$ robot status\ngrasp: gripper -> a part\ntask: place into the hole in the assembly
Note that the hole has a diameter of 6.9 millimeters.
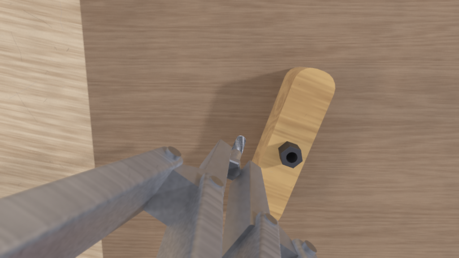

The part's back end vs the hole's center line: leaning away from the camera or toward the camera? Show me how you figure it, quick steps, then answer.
Tip at x=240, y=140
30 mm back along its center line: x=233, y=159
If it were straight, that would be at x=241, y=155
The difference has a component of 1.7 px away from the camera
At about 1.99 px/mm, that's 1.7 / 1.99 = 0.9 mm
Its back end leans asin(0.9 / 30) = 2° that way, so its tip points toward the camera
So: Away
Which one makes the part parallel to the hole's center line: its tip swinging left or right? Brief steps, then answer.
Tip at x=240, y=140
30 mm back along its center line: x=233, y=159
If it were straight, that would be at x=241, y=155
The difference has a component of 8.4 px left
At about 2.06 px/mm, that's 8.4 / 2.06 = 4.1 mm
Its back end leans asin(4.1 / 30) = 8° that way, so its tip points right
So: Left
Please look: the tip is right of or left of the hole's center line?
Left
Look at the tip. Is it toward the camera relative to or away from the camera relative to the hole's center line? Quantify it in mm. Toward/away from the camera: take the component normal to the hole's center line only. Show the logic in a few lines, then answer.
Tip at x=240, y=140, hole at x=291, y=157
Gap along the axis ≈ 8.4 mm
Pushed straight in, it lands at x=240, y=136
Its miss has a component of 34.8 px toward the camera
Scale that way ≈ 1.59 px/mm
Offset = 34.8 / 1.59 = 21.9 mm
So: 21.9 mm toward
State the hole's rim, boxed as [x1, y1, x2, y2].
[286, 152, 297, 162]
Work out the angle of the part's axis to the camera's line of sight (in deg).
19
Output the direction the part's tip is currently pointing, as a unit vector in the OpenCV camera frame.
[0.15, -0.28, 0.95]
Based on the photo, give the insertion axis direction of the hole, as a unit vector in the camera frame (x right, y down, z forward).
[0.03, -0.21, 0.98]
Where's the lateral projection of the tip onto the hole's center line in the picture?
x=294, y=161
